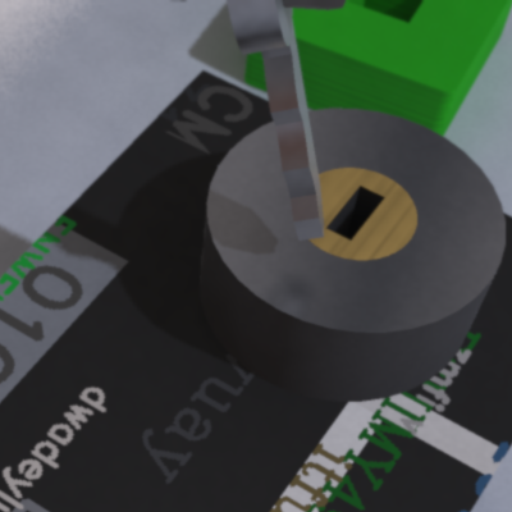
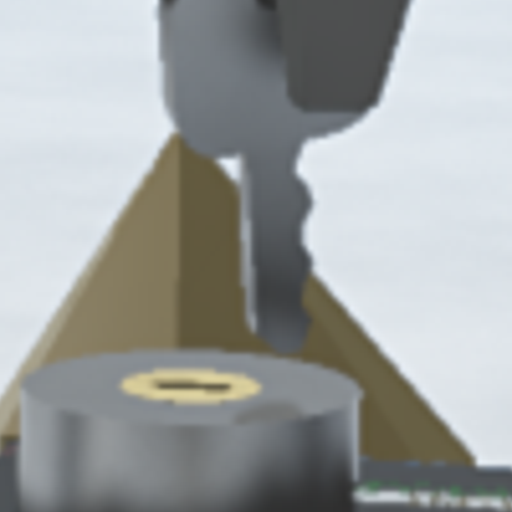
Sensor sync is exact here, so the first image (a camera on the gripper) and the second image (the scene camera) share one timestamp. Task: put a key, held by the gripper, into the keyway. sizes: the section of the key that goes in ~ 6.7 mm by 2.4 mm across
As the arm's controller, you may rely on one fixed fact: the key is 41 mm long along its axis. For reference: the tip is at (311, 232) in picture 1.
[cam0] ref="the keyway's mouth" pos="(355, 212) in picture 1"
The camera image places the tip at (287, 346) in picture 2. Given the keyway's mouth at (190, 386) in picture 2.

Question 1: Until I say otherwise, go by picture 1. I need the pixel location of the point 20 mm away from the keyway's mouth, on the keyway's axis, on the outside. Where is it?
(399, 50)
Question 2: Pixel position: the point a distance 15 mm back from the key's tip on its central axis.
(285, 91)
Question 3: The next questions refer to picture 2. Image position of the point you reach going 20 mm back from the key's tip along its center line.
(277, 156)
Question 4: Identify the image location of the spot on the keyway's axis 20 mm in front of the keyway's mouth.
(196, 171)
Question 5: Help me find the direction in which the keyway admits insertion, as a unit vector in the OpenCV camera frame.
[-0.04, 0.98, 0.18]
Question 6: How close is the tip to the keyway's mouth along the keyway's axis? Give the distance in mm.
4.4 mm
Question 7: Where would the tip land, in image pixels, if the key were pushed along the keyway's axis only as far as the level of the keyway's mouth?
(285, 393)
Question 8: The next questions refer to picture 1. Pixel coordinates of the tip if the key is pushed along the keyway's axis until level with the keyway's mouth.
(304, 263)
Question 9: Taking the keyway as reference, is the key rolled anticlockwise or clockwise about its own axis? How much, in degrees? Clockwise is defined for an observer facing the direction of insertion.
29 degrees anticlockwise
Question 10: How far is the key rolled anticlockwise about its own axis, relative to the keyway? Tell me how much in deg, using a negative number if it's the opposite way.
29
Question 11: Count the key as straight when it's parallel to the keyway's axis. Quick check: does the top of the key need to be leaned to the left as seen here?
No.
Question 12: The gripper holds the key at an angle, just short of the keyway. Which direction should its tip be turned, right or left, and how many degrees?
Left, 19 degrees
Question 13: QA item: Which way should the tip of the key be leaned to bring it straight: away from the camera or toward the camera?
The tip should be leaned 8° away from the camera.
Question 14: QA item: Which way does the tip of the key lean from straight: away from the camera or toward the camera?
The tip leans 8° toward the camera.
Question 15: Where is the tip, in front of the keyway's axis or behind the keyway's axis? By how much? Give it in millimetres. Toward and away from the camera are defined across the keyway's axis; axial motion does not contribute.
8.1 mm in front
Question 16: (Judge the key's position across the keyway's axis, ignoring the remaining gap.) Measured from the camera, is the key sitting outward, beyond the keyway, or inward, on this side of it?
Inward
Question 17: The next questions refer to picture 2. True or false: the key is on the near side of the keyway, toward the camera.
True
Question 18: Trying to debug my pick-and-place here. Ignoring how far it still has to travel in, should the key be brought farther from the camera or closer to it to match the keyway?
Farther
